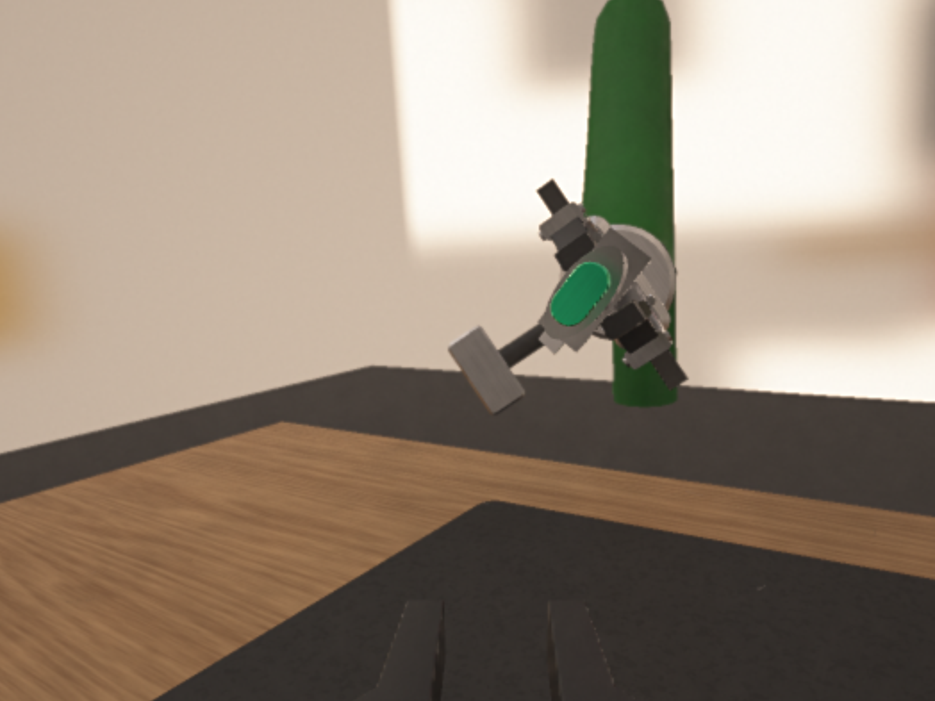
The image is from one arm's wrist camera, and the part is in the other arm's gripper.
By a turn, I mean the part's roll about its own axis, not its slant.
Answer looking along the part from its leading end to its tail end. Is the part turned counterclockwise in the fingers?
Yes
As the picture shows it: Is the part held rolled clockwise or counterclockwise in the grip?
Counterclockwise
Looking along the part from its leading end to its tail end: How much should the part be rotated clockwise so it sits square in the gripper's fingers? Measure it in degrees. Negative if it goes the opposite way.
18
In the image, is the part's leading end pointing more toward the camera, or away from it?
Toward
